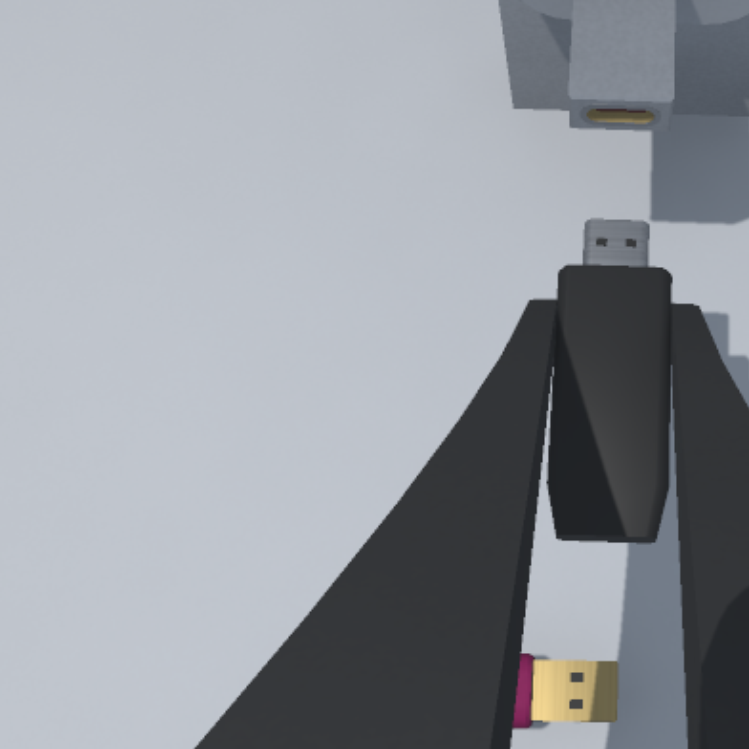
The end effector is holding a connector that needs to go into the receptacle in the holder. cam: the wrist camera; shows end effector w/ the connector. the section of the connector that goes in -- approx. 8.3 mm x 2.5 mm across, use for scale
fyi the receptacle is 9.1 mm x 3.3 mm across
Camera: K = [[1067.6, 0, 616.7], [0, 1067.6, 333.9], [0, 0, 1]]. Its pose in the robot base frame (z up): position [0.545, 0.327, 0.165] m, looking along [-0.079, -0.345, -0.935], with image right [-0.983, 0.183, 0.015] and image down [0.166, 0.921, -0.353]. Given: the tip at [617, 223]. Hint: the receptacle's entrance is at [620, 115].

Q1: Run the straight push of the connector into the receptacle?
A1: Yes. It's lined up and straight, so guide it straight in.
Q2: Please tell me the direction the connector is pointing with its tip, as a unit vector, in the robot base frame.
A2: [-0.21, -0.98, 0.00]
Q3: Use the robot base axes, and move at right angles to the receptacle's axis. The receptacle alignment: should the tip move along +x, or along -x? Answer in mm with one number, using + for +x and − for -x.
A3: 0.0
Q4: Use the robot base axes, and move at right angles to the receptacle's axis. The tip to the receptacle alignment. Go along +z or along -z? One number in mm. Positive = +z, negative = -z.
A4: -0.2
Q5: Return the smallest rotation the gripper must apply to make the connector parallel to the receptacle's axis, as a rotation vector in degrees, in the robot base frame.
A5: [0, 0, 0]
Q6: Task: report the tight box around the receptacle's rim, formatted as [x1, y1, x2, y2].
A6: [586, 108, 654, 122]
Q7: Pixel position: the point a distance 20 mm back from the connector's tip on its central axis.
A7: [611, 371]
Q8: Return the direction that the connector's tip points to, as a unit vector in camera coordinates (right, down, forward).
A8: [0.03, -0.94, 0.35]
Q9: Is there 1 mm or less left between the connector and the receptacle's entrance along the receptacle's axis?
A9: No
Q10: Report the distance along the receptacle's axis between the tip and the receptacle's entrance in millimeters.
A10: 16.0 mm
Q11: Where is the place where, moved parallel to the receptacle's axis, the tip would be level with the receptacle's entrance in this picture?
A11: [620, 114]
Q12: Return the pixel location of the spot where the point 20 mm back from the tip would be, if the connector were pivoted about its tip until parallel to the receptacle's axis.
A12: [612, 371]
